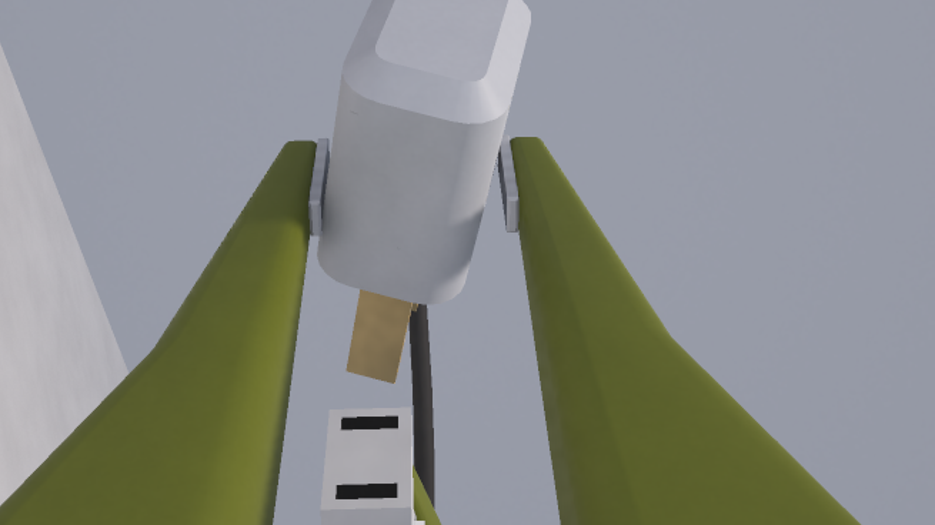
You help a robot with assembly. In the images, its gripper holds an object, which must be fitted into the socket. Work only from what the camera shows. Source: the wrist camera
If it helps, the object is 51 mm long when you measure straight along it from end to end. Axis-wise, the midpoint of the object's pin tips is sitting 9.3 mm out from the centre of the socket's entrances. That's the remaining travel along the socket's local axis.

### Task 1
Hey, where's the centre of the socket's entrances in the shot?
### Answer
(368, 455)

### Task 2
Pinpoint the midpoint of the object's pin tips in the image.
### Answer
(383, 338)

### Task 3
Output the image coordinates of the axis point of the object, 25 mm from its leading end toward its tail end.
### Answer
(410, 197)

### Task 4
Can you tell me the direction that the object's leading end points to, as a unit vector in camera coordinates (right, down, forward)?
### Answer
[-0.17, 0.76, 0.63]

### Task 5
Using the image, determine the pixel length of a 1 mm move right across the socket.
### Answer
8.1

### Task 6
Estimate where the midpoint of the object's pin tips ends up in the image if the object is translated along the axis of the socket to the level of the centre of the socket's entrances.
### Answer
(385, 396)

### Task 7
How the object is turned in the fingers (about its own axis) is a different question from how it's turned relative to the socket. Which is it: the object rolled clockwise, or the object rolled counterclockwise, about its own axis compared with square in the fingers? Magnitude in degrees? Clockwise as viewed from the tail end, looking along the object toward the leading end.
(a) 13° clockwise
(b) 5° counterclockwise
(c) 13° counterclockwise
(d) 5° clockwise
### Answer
a

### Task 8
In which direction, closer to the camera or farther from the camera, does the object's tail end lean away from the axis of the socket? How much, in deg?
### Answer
14° closer

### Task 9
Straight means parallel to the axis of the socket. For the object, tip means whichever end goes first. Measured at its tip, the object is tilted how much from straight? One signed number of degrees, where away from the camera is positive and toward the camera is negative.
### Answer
+14°

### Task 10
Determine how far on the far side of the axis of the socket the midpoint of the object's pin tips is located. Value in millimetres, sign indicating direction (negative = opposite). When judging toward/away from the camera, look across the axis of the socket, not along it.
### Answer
11.7

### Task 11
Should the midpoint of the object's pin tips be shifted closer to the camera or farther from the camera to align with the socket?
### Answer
closer

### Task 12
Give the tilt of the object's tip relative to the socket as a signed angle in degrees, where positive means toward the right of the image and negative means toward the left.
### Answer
-9°

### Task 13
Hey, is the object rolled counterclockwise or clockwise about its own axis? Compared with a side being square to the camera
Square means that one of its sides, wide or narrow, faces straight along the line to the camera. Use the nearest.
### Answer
clockwise

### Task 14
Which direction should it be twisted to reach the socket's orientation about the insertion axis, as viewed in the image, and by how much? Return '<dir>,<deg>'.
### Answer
counterclockwise,12
